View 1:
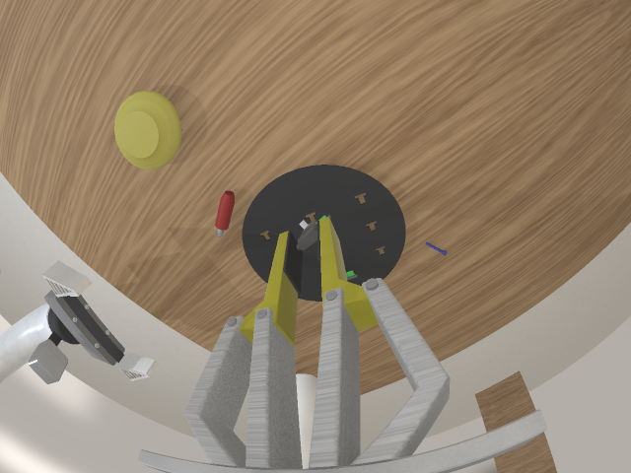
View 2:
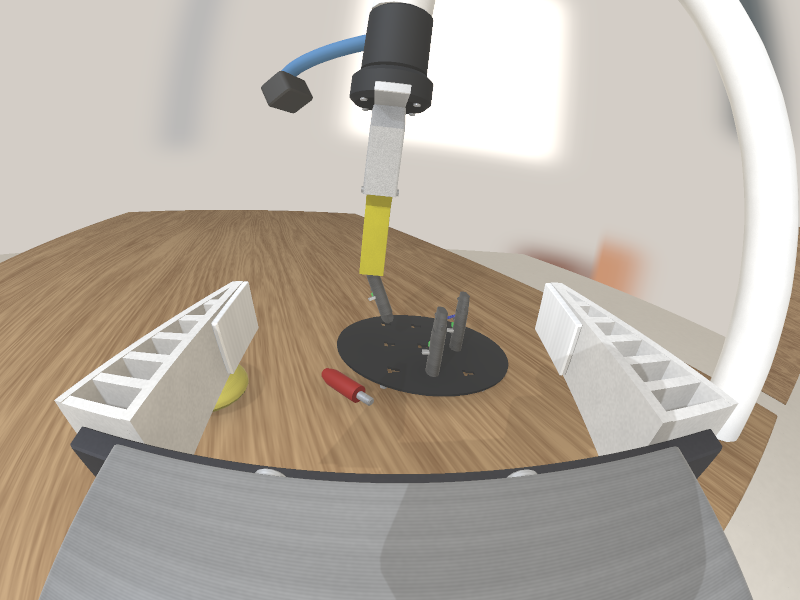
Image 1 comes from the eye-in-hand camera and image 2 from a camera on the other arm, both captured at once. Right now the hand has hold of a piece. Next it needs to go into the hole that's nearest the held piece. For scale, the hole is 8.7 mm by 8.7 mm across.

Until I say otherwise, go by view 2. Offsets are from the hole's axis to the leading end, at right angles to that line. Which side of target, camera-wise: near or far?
Far.
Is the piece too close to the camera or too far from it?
Too far
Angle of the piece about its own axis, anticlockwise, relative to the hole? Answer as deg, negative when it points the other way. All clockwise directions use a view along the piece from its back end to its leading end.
18
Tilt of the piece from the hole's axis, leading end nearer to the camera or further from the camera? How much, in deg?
nearer, 7 degrees
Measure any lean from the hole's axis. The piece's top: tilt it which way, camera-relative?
Toward the camera.
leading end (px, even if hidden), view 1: [312, 228]
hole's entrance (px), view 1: [311, 218]
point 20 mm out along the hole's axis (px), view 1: [311, 232]
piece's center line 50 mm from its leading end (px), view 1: [309, 238]
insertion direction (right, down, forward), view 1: [-0.01, -0.56, 0.83]
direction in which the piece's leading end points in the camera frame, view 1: [0.02, -0.14, 0.99]
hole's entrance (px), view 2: [389, 344]
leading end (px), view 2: [389, 322]
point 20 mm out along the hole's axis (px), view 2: [392, 321]
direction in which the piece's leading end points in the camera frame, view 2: [0.32, 0.93, 0.18]
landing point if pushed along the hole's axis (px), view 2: [387, 343]
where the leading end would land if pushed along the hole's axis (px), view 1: [312, 215]
